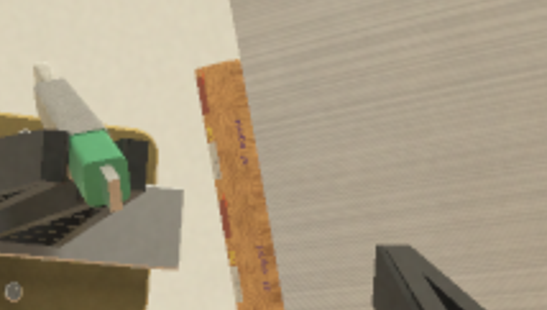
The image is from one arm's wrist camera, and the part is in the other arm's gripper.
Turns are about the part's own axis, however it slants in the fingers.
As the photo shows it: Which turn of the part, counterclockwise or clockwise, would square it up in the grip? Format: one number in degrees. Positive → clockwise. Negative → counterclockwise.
18

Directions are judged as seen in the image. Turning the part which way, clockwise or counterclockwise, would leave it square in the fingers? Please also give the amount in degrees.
18° clockwise

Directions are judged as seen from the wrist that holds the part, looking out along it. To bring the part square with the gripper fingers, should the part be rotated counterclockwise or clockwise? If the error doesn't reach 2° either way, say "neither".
Counterclockwise
